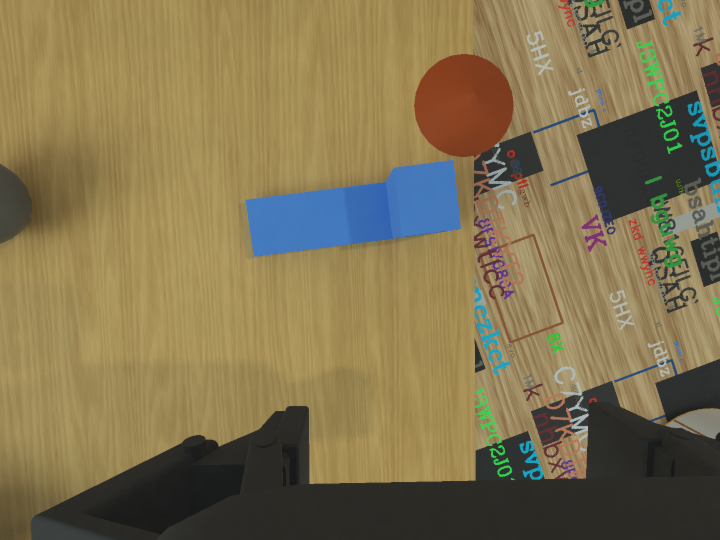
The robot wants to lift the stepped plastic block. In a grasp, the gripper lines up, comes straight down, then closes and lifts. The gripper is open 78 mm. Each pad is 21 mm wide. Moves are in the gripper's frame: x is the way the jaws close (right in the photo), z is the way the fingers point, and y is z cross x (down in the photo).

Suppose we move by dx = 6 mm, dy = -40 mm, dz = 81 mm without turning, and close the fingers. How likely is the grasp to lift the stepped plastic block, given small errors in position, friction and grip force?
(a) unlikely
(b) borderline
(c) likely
a

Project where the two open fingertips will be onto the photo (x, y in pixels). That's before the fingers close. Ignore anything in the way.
(340, 278) and (493, 277)

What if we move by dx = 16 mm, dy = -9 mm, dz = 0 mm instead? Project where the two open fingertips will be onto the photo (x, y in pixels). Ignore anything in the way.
(365, 412) and (642, 408)

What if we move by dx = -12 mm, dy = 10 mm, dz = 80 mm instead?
(303, 376) and (456, 374)

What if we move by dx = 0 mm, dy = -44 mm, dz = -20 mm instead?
(296, 302) and (658, 300)

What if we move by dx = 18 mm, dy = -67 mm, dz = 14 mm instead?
(371, 207) and (621, 208)
